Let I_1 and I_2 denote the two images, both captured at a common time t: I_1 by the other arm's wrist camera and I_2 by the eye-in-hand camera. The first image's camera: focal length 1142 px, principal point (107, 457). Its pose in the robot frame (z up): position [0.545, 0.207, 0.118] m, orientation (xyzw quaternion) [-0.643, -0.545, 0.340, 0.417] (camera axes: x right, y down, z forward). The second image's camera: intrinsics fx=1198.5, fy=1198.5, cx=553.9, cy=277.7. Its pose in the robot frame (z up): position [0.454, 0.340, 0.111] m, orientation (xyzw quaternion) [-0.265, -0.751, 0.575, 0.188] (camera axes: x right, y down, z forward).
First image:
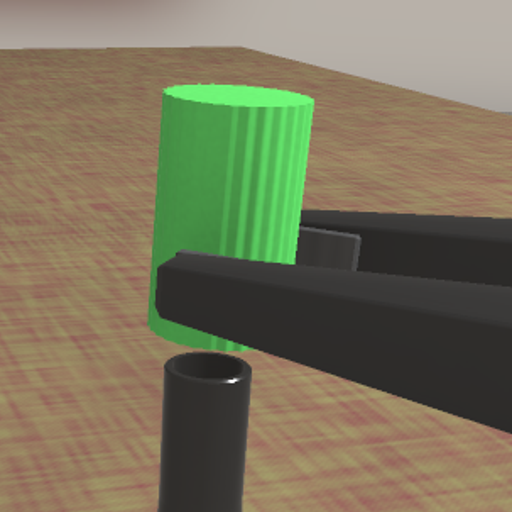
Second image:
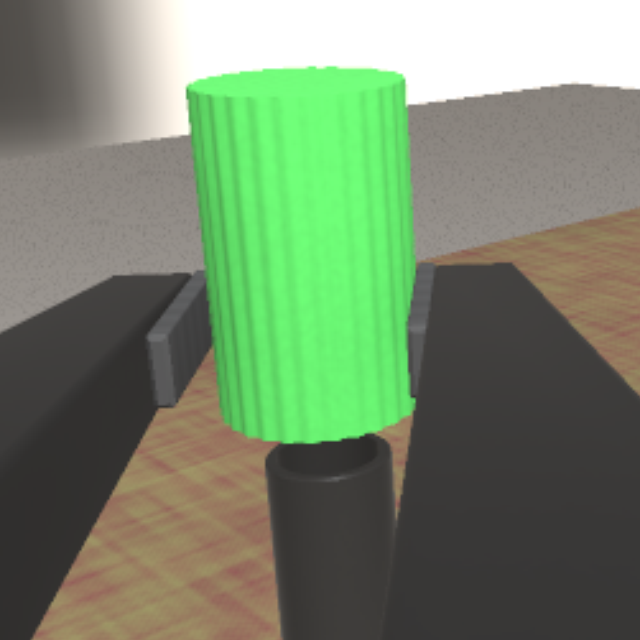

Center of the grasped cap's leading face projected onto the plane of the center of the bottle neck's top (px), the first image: (213, 367)
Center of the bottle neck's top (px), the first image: (208, 366)
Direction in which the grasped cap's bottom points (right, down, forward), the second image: [0.02, 0.95, 0.30]
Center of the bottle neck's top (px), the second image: (328, 452)
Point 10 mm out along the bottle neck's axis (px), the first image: (212, 292)
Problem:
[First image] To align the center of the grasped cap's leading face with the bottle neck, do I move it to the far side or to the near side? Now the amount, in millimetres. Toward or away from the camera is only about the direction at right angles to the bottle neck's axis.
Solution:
Far side, 0.3 mm
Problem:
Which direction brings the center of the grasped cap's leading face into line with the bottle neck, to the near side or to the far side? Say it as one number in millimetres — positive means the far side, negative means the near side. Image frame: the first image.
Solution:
0.3
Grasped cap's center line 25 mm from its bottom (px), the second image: (301, 126)
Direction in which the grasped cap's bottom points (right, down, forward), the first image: [-0.05, 0.90, 0.43]
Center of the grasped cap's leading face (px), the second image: (322, 400)
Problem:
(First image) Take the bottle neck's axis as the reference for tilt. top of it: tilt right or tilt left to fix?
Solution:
left
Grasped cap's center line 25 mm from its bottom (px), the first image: (235, 128)
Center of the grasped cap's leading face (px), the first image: (216, 327)
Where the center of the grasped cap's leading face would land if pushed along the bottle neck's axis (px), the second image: (327, 456)
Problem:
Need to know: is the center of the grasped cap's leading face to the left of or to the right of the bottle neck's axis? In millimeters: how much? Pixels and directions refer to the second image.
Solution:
Left, 0.1 mm
